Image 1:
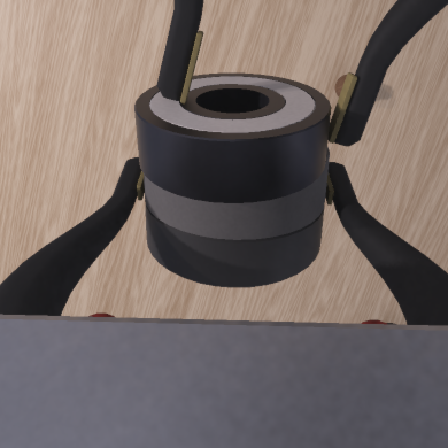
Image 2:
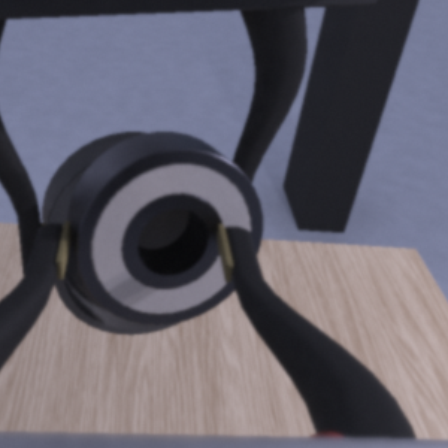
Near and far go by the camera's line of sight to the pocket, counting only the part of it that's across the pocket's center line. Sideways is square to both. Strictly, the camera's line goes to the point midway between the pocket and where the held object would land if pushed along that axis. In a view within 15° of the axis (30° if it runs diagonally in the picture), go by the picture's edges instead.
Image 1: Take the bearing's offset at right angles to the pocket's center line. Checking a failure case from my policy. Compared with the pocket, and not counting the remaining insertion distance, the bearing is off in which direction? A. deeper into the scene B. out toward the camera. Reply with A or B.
B
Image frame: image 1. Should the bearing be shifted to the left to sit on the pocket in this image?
No
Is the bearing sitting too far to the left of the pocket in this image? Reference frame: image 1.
Yes
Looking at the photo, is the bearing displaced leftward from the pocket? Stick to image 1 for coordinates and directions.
Yes
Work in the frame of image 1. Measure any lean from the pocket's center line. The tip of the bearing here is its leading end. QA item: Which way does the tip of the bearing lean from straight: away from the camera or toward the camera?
The tip leans 6° away from the camera.
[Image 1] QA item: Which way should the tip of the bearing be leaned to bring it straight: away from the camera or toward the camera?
The tip should be leaned 6° toward the camera.
